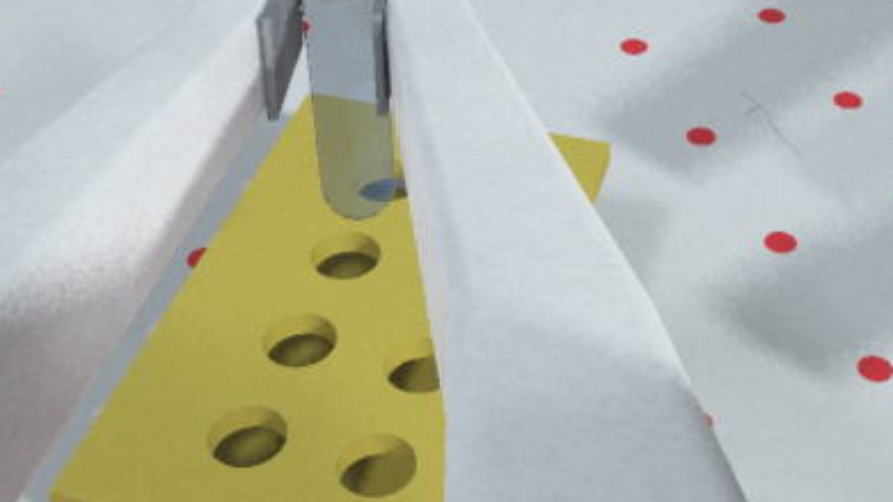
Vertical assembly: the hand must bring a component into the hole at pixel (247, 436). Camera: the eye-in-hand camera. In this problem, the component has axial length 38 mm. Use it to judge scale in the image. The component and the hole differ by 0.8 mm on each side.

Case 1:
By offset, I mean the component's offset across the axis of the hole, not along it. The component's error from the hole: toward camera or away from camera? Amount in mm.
Toward camera, 3.3 mm.
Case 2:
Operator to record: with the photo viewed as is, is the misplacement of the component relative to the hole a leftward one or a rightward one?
Rightward
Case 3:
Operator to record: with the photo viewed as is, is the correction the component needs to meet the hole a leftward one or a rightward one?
Leftward
